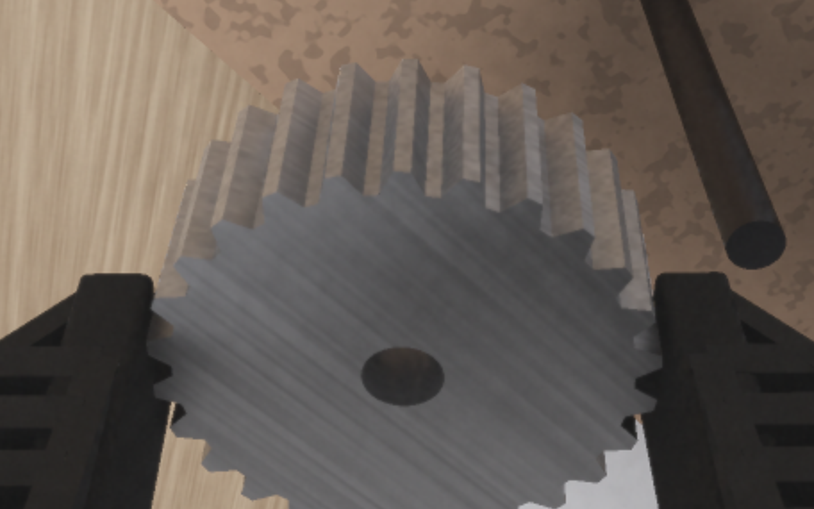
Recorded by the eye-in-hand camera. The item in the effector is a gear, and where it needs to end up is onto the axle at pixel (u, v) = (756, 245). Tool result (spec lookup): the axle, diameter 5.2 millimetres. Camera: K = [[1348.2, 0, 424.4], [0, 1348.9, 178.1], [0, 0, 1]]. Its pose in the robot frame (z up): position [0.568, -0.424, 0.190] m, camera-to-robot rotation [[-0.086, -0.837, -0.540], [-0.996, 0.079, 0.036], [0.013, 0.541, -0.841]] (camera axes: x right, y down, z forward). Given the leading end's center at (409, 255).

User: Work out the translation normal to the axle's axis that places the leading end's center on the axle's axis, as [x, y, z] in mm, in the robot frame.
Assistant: [-3.2, -29.7, 0.0]
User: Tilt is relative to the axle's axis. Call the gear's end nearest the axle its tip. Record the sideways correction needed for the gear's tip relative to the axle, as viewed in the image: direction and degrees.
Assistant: Left, 3°
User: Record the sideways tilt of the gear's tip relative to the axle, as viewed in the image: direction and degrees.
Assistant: Right, 3°
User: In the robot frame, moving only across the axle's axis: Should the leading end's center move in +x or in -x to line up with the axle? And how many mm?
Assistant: 3.2 mm -x
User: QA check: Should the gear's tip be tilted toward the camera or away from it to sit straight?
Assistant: The tip should be tilted 4° away from the camera.
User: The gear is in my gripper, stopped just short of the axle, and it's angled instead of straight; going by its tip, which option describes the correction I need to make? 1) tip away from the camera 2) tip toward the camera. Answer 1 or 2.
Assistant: 1
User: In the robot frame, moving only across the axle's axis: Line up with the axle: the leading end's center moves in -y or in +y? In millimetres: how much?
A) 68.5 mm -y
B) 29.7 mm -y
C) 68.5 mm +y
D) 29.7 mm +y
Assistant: B
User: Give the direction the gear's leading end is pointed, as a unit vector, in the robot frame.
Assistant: [0.08, -0.05, -1.00]
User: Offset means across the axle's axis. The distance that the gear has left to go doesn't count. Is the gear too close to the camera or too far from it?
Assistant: Too close
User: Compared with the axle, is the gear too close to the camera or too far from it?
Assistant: Too close
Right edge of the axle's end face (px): (786, 240)
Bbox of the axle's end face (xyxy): [726, 220, 786, 269]
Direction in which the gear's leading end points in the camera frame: [0.03, -0.61, 0.79]
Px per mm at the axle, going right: 11.8
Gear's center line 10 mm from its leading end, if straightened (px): (410, 330)
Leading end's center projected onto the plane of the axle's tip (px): (409, 242)
